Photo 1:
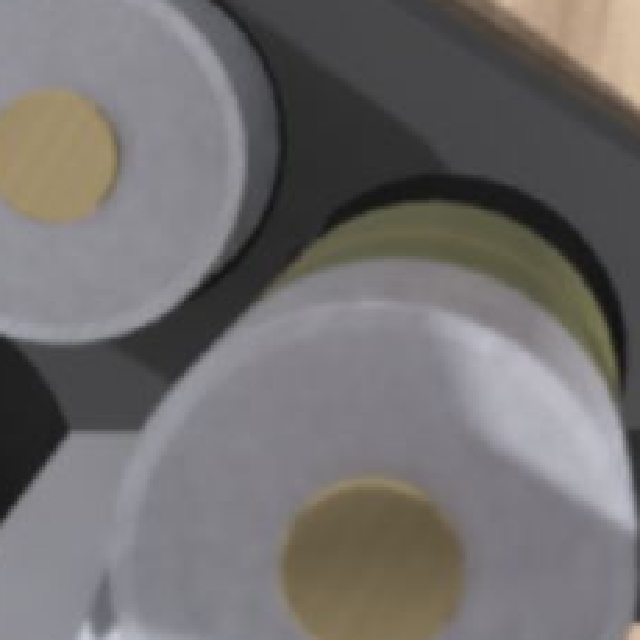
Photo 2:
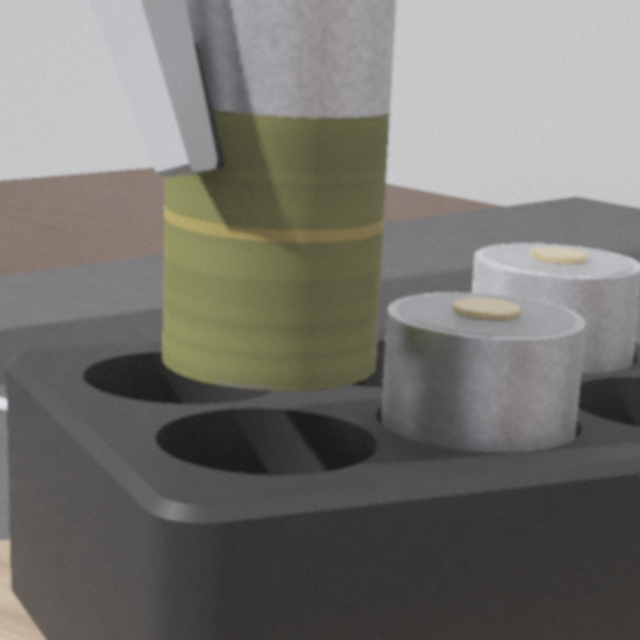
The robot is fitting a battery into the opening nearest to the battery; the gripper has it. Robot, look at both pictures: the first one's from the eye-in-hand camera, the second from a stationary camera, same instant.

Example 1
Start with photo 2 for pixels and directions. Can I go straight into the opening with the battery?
Yes. It's lined up and straight, so guide it straight in.
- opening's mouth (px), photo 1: [445, 355]
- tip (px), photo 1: [432, 383]
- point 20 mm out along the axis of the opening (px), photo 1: [432, 396]
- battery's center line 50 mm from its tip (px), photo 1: [387, 522]
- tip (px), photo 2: [269, 363]
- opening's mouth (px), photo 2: [267, 439]
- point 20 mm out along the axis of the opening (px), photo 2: [271, 316]
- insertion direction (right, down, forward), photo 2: [-0.07, 0.94, 0.33]
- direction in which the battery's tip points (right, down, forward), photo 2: [-0.07, 0.94, 0.33]
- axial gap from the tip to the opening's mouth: 12.3 mm
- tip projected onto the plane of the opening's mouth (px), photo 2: [267, 438]
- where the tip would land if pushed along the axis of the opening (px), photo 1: [440, 359]
